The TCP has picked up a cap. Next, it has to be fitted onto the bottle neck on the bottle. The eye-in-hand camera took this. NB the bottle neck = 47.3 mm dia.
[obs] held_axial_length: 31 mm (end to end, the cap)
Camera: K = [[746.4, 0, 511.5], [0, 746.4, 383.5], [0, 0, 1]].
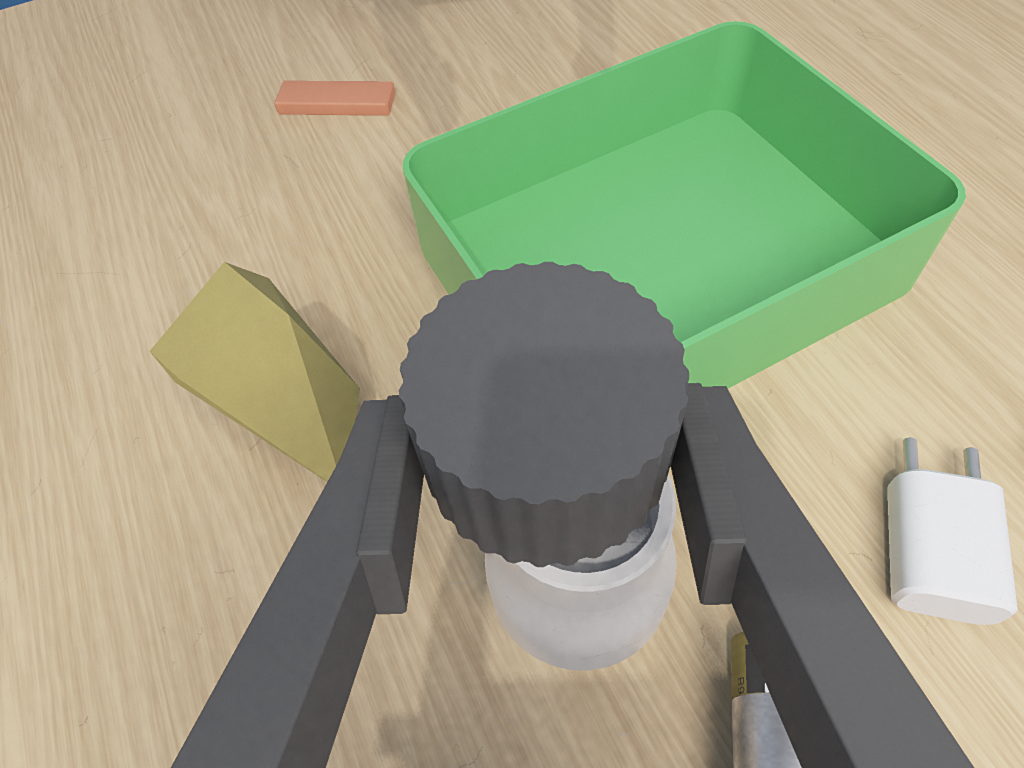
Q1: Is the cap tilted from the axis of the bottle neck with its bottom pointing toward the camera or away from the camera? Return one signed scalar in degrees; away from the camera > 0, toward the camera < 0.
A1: 0

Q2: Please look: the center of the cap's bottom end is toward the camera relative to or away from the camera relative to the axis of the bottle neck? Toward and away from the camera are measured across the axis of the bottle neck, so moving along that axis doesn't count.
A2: toward

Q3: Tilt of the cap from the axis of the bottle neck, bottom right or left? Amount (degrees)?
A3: 0 degrees

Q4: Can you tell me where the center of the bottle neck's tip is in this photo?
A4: [582, 498]

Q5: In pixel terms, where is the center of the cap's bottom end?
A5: [545, 449]

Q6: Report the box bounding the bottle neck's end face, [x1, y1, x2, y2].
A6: [494, 421, 672, 586]

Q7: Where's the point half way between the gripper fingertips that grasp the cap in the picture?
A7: [544, 420]

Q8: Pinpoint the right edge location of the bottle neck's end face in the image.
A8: [672, 500]

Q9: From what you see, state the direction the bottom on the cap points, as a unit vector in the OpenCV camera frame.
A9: [0.06, 0.54, 0.84]

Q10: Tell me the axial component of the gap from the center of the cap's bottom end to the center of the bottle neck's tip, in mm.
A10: 33.8 mm

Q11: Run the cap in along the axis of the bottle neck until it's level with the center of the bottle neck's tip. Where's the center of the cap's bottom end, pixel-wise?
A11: [548, 510]

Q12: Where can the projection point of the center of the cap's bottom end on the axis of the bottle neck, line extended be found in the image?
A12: [585, 435]
